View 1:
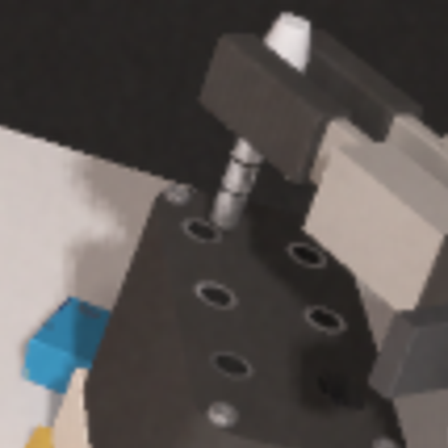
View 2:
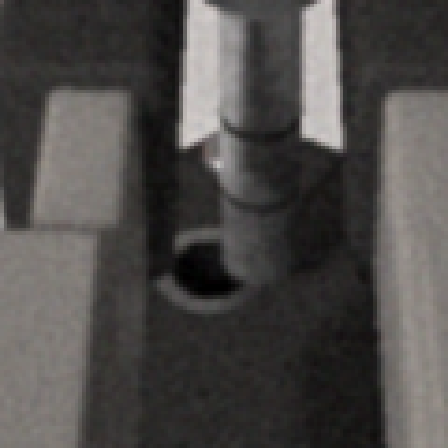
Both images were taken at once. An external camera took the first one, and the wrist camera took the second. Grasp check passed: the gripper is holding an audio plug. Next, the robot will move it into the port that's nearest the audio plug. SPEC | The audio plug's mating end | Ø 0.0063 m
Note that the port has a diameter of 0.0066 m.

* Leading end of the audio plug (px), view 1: (222, 224)
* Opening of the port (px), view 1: (202, 231)
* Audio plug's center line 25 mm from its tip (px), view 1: (257, 126)
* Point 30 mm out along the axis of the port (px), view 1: (247, 116)
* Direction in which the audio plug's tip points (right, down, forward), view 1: [-0.24, 0.85, 0.46]
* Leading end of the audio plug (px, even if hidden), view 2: (261, 262)
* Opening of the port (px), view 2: (210, 269)
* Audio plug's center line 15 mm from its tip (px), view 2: (261, 129)
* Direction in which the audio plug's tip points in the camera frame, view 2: [0.00, 0.83, 0.55]
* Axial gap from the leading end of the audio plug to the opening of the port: 2.1 mm
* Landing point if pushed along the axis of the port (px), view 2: (261, 279)
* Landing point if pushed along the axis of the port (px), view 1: (219, 232)
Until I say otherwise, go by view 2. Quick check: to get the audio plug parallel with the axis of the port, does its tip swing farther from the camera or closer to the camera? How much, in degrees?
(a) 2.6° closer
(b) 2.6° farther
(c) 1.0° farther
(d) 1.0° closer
b
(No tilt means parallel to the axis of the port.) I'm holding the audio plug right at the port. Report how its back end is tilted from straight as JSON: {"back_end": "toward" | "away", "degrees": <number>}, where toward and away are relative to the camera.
{"back_end": "away", "degrees": 2.6}
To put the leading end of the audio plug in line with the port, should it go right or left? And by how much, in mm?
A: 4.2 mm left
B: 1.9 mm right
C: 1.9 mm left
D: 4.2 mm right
A
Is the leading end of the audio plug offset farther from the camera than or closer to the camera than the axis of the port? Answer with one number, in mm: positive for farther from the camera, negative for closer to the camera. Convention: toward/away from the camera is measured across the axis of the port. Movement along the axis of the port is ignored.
-1.1
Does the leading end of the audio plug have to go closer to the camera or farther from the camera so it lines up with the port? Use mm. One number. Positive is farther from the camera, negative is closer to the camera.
+1.1
